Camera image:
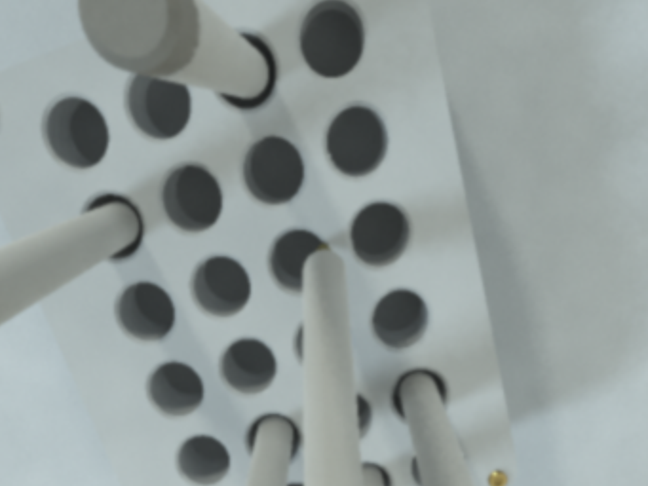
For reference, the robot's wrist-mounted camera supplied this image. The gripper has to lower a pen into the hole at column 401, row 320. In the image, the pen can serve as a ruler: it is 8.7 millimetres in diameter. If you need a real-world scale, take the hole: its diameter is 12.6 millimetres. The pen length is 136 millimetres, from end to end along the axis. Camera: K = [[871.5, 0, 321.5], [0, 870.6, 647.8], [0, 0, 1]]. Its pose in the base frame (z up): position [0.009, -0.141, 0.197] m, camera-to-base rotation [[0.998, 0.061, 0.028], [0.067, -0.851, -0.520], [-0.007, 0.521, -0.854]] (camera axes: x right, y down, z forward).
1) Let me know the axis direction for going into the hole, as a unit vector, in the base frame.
[0.00, 0.00, -1.00]
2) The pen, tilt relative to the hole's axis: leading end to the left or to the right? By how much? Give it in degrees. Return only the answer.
1° left
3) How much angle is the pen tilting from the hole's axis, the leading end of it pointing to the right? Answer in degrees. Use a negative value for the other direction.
-1
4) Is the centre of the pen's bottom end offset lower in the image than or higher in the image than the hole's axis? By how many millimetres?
15.7 mm higher
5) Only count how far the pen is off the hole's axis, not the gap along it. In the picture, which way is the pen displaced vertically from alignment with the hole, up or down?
Up
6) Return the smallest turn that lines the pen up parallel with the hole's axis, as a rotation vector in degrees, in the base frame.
[-15, -2, 0]
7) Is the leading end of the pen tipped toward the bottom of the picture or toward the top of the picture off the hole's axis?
up
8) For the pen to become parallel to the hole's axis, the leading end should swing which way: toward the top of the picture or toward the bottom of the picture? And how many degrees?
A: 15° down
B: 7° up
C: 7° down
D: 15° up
A
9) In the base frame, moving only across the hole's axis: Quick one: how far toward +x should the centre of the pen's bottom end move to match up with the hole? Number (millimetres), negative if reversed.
18.4
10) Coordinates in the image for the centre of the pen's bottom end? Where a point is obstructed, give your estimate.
[323, 243]
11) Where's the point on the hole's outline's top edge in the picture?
[402, 290]
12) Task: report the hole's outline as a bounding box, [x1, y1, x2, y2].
[373, 290, 429, 349]
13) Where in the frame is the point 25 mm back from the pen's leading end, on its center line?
[325, 295]
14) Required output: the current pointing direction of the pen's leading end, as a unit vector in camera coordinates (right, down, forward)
[-0.02, -0.72, 0.69]
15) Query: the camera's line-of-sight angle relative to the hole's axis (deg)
12
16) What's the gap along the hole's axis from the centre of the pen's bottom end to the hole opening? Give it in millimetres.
Can't tell exactly from nearly end-on: probably 0 to 15 mm. A look from the side would settle it.
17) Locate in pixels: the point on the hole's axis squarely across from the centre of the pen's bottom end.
[401, 320]
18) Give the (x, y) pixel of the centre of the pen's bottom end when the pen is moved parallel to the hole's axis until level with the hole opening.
[323, 243]
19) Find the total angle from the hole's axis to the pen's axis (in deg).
15
